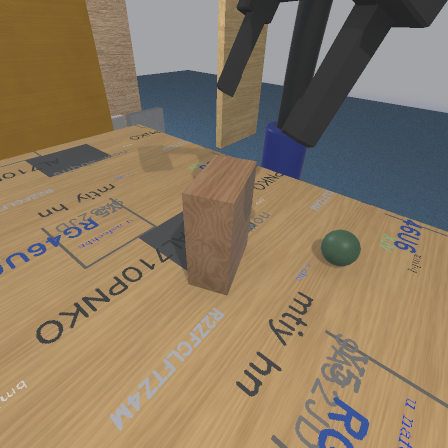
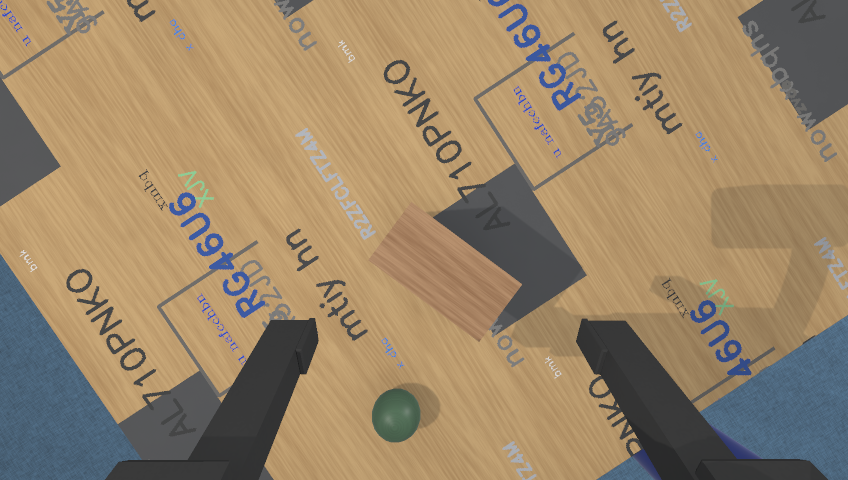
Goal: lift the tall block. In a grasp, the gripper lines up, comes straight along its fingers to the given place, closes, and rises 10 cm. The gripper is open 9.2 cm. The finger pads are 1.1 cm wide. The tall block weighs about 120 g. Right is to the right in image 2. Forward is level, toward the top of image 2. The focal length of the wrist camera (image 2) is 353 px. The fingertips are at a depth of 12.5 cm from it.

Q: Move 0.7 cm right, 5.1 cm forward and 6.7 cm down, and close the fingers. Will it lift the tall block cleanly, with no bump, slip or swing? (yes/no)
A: no

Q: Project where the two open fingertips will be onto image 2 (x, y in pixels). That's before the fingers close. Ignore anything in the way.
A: (366, 200) and (536, 201)

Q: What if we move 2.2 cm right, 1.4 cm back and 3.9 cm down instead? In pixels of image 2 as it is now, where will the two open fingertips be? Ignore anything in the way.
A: (389, 335) and (586, 335)

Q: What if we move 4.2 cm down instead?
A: (343, 305) and (538, 305)

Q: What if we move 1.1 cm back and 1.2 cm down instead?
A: (326, 348) and (564, 348)

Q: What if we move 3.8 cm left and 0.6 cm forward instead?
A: (207, 312) and (470, 313)

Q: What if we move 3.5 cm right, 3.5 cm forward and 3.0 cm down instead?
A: (418, 231) and (628, 232)

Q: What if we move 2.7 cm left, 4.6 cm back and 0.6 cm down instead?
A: (248, 448) and (497, 448)

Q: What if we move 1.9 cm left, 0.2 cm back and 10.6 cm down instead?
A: (335, 288) and (476, 288)

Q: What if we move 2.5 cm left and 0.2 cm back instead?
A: (246, 334) and (508, 334)
